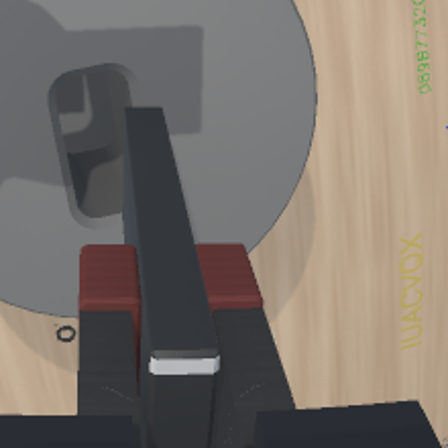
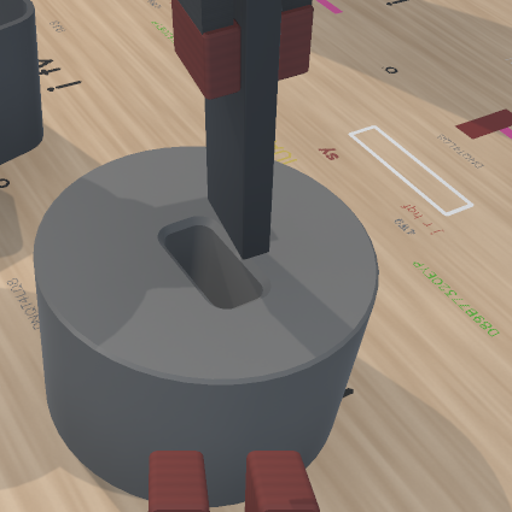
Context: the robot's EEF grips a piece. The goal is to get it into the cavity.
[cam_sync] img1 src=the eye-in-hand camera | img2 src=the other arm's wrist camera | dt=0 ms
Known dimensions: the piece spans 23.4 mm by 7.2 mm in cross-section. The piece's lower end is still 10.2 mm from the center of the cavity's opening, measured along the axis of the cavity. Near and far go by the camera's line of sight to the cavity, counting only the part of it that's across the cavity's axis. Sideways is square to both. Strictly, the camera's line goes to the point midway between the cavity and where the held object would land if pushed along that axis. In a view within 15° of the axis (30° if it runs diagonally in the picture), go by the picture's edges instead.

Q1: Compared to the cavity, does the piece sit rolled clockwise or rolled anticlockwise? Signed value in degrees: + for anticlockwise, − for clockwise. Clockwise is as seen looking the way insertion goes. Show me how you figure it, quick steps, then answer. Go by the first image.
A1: Across its tip, its midline runs from (125, 163) to (158, 163)
Matched to the cavity, that would run from (125, 166) to (158, 160)
So it's rolled about 10° clockwise
So: -10

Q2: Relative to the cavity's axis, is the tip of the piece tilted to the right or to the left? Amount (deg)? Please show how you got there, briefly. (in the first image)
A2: Tip at (141, 163)
50 mm back along its center line: (161, 301)
If it were straight, that would be at (209, 286)
The difference has a component of 50.0 px to the left
At about 7.27 px/mm, that's 50.0 / 7.27 = 6.9 mm
Its back end leans asin(6.9 / 50) = 8° that way, so its tip points to the right
So: Right, 8°
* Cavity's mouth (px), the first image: (103, 148)
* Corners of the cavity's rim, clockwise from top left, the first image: (52, 83), (126, 67), (151, 209), (81, 225)
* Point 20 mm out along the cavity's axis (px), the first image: (120, 185)
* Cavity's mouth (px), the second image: (212, 260)
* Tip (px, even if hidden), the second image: (237, 225)
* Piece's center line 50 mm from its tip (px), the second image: (238, 57)
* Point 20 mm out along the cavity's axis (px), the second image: (220, 200)
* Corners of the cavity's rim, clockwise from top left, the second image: (158, 233), (205, 216), (270, 288), (220, 308)
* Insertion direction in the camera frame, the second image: [-0.04, 0.70, 0.72]
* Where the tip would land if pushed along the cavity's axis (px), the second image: (233, 255)
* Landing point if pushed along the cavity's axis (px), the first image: (132, 146)
